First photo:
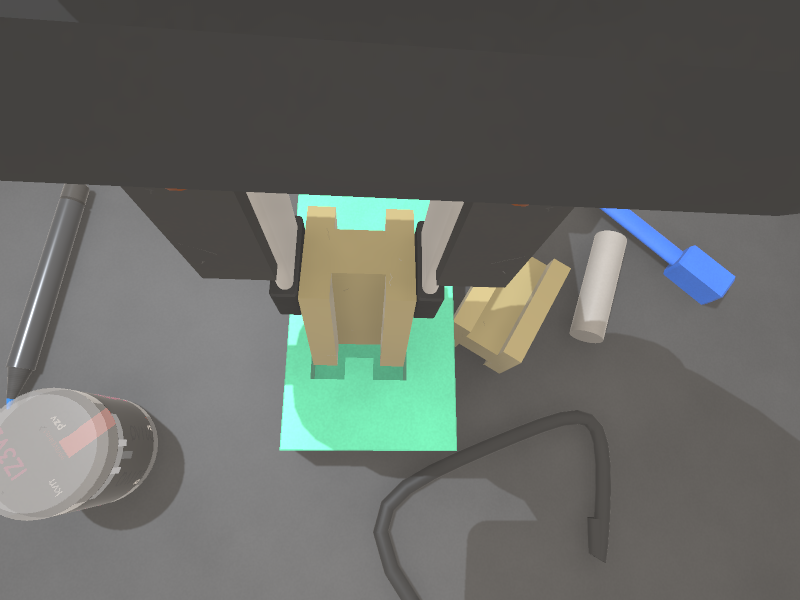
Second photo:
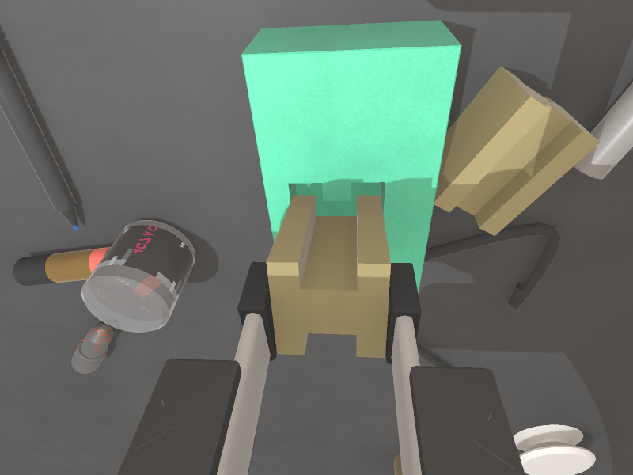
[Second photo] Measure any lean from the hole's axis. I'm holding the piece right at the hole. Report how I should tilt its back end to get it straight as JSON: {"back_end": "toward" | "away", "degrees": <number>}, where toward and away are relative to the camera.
{"back_end": "away", "degrees": 13}
